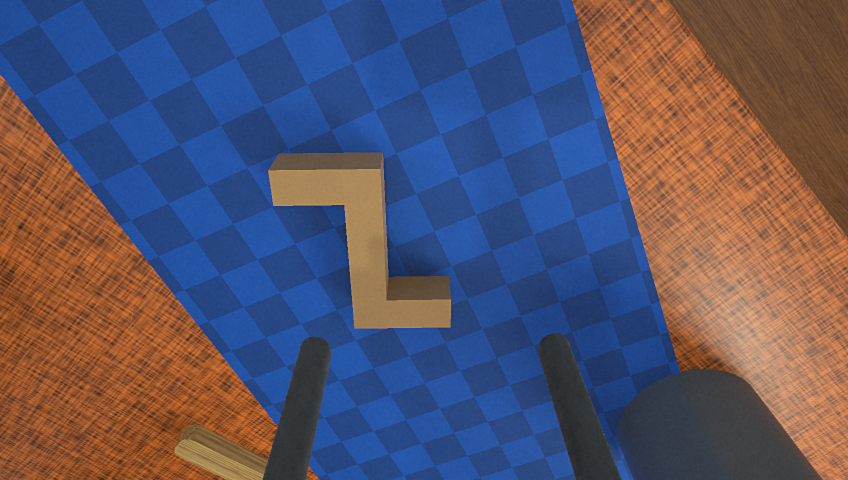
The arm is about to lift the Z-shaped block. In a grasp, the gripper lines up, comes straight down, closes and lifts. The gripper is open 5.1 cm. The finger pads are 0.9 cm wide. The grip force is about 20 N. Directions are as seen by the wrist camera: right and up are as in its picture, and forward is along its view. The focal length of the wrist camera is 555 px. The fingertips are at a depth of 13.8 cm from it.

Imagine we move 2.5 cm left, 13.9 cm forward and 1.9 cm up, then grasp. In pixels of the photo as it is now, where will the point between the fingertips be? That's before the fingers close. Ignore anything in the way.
(380, 254)

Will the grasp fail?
No.
